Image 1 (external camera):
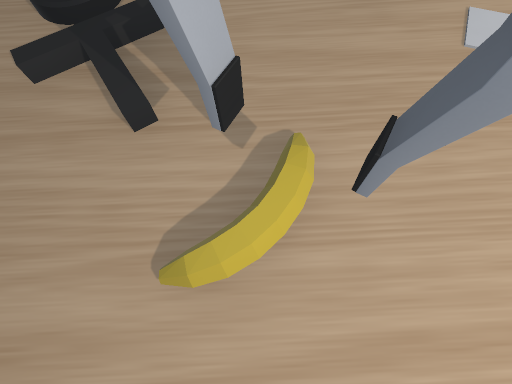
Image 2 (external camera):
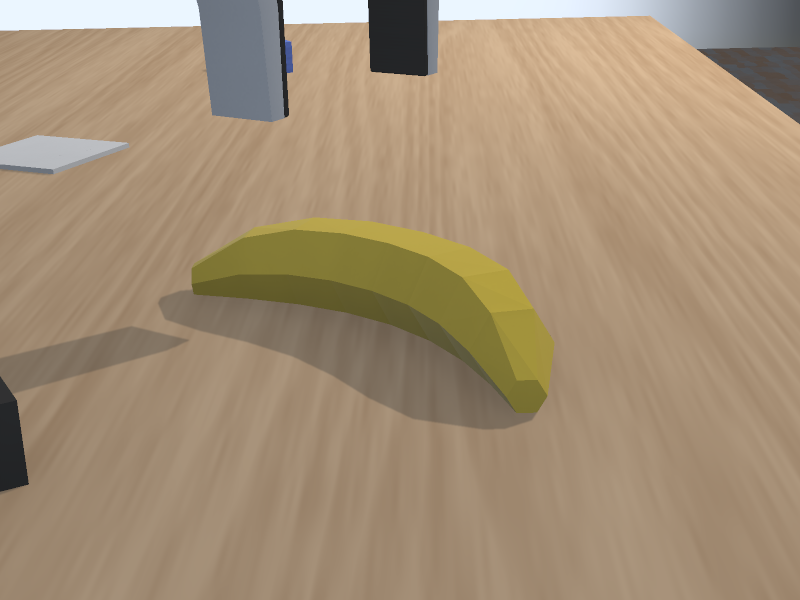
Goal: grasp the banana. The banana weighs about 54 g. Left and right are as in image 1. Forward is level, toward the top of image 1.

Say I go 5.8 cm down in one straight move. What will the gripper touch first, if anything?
Nothing
